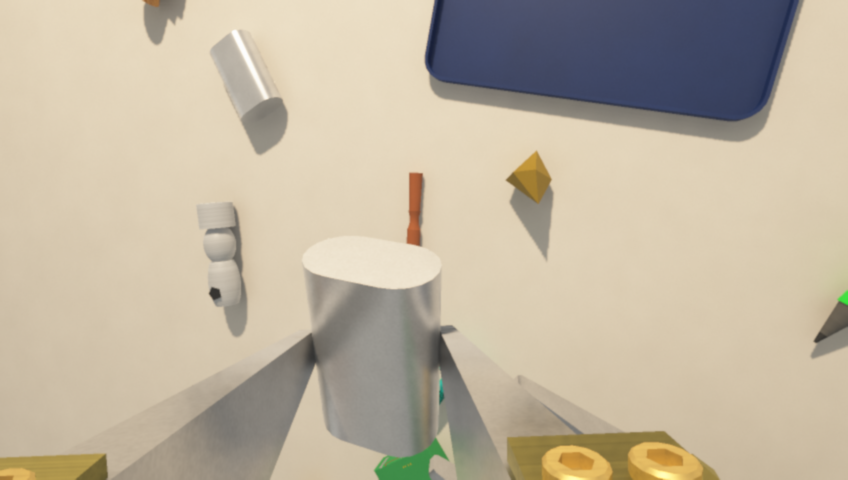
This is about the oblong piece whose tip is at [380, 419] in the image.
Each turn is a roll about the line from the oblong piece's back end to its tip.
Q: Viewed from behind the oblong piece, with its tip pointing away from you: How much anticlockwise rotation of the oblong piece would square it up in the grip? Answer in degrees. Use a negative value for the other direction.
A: 23
